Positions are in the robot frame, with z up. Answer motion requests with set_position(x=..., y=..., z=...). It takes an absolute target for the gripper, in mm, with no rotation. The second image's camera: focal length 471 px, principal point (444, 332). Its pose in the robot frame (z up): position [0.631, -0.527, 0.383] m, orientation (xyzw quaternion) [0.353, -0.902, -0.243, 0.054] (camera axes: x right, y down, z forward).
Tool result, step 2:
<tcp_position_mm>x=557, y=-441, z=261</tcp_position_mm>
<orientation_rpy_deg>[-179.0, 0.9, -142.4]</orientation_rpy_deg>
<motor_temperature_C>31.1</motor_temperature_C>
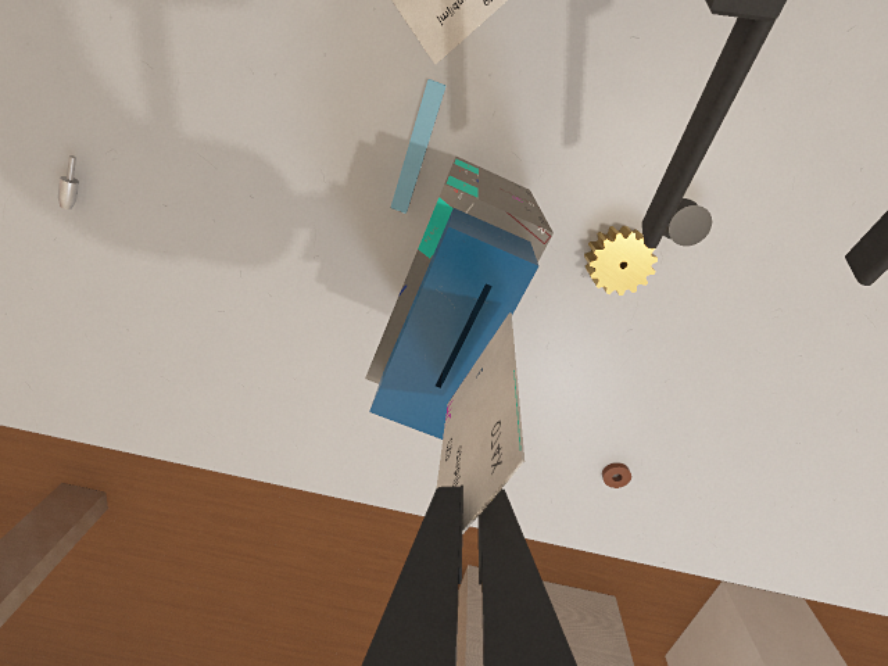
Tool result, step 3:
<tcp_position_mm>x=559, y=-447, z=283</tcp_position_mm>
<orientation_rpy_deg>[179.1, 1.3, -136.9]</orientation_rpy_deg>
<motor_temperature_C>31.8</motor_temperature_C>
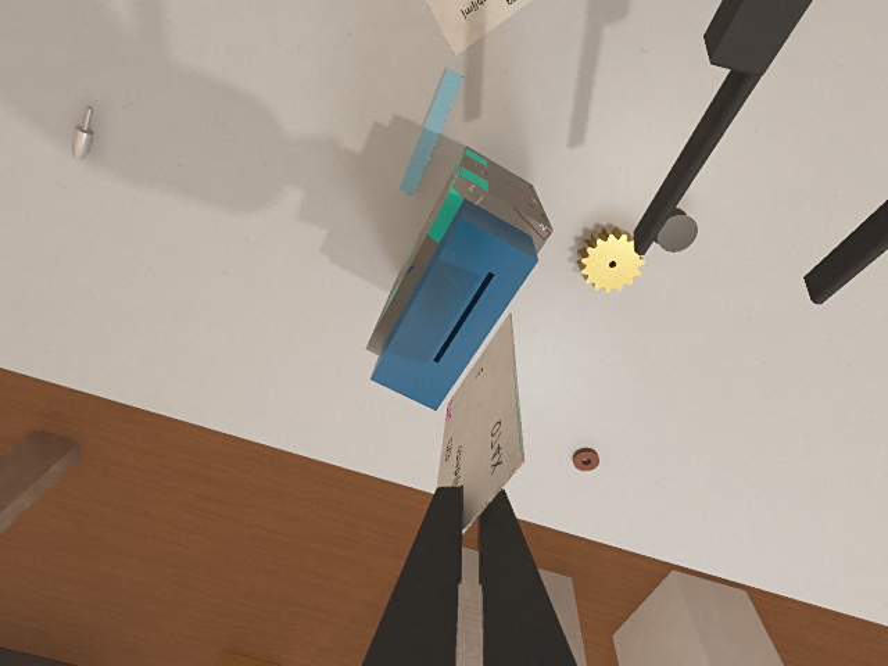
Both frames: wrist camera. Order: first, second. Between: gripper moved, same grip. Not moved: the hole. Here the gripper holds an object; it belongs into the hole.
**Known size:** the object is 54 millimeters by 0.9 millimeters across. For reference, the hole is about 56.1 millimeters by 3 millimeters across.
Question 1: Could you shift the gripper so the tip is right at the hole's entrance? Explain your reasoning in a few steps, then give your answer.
Now at x=559, y=-447, z=283
Move by x=9, y=2, z=-30
x: 559 + 9 = 568
y: -447 + 2 = -445
z: 283 - 30 = 253
=> set_position(x=568, y=-445, z=253)
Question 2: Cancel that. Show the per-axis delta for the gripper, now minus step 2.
x=2, y=-6, z=22
